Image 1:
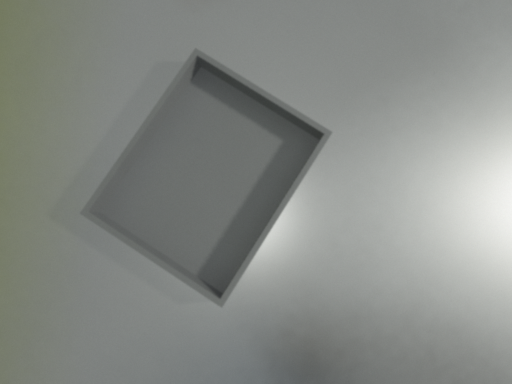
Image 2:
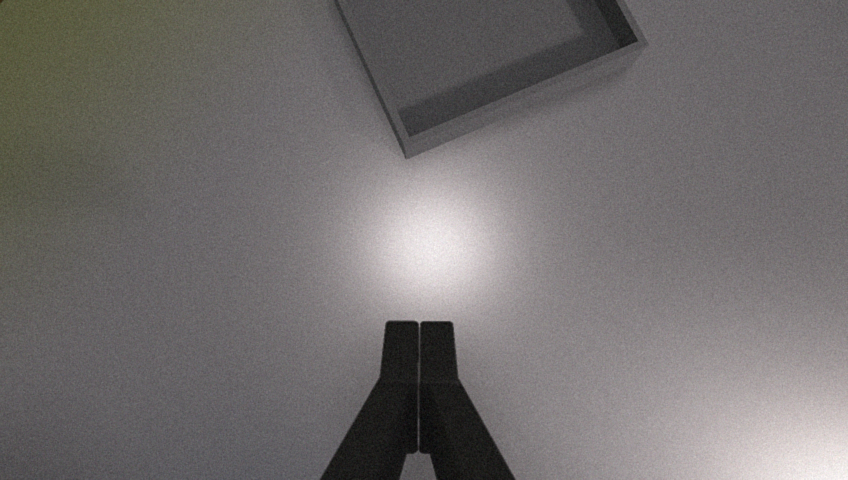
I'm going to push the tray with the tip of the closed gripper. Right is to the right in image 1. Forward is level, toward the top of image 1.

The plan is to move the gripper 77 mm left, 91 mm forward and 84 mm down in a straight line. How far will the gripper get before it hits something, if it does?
About 125 mm
